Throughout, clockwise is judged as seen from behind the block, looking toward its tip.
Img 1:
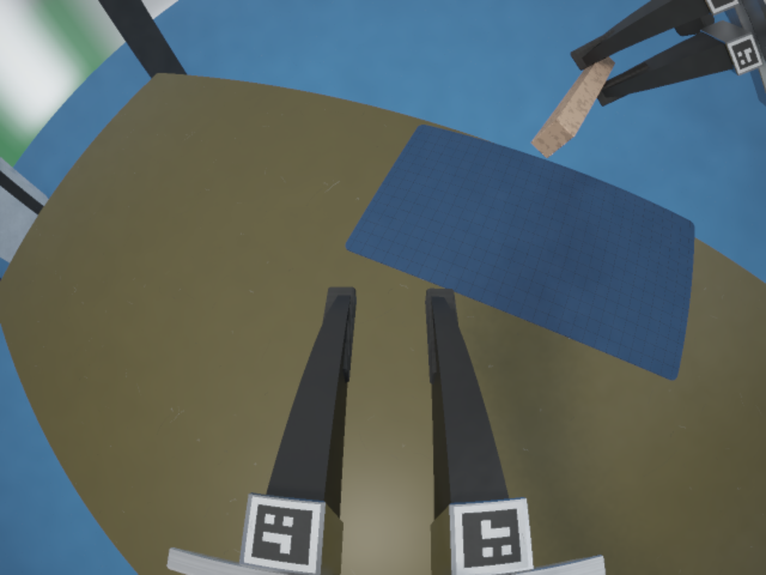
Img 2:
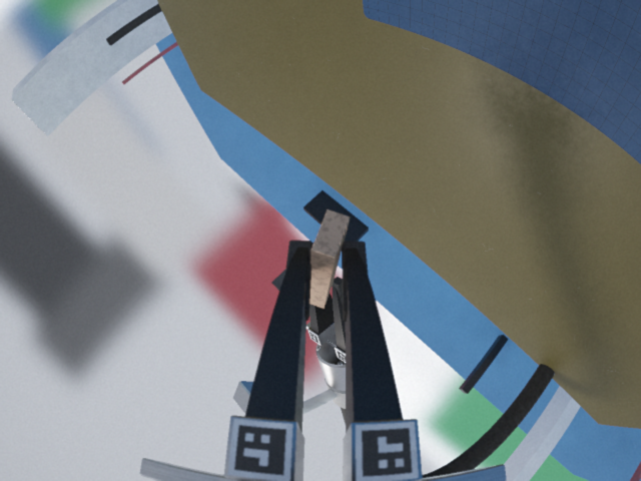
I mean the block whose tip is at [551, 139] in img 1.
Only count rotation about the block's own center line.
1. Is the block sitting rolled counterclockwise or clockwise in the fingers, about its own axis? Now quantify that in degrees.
Clockwise, 18°
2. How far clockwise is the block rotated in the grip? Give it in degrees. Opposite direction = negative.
18
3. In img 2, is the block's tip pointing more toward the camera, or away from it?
Away
